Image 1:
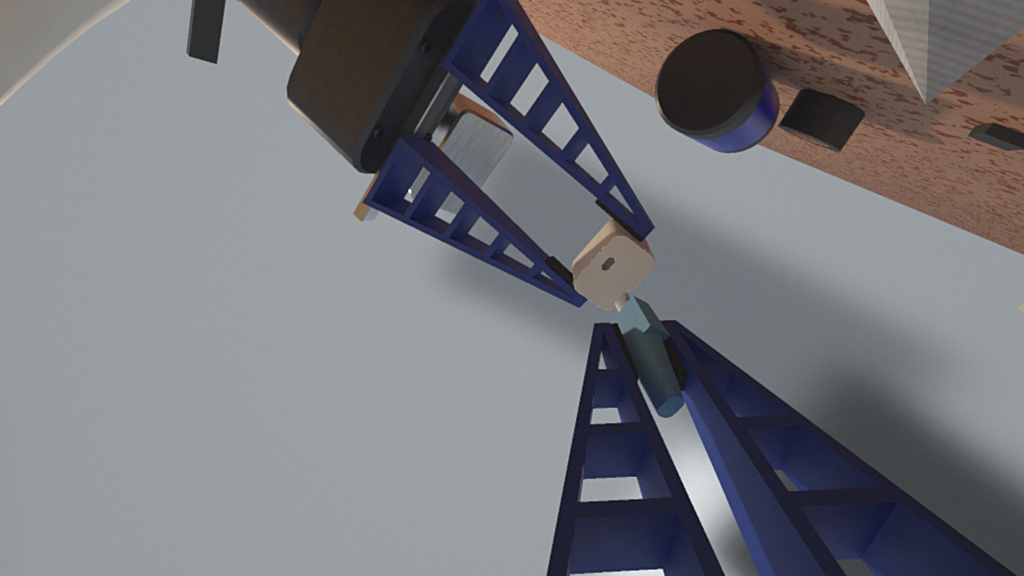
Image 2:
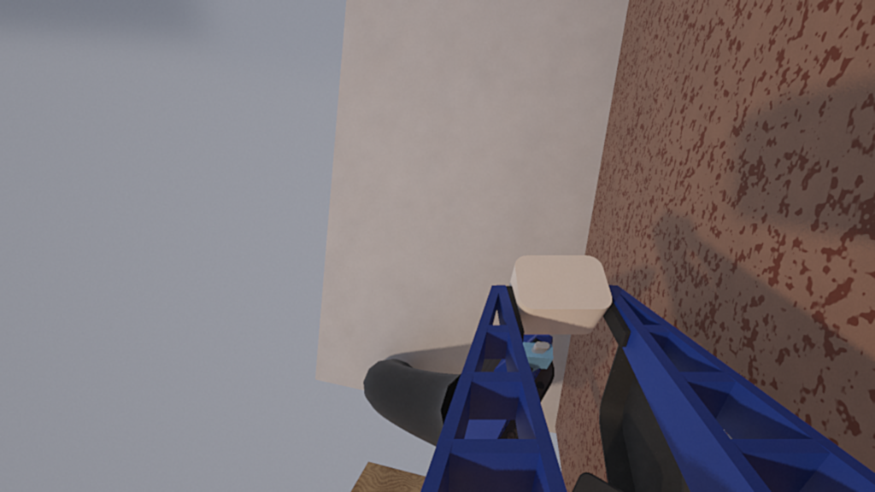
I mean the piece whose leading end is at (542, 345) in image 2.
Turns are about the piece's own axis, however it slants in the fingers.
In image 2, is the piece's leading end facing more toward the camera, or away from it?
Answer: toward
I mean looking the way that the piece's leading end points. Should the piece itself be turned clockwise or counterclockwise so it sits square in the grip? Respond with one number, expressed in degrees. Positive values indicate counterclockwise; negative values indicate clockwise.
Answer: +31
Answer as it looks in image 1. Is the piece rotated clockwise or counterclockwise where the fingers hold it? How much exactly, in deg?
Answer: 31 deg clockwise
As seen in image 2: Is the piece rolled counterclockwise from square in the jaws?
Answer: yes
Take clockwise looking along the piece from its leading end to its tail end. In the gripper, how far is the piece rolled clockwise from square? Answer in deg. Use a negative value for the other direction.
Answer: -31
